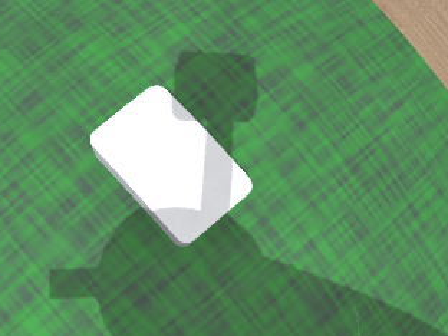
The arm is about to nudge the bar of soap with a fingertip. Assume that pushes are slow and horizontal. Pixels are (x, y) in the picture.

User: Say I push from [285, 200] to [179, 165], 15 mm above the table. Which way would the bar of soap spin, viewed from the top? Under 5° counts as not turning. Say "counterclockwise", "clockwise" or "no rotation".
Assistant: no rotation
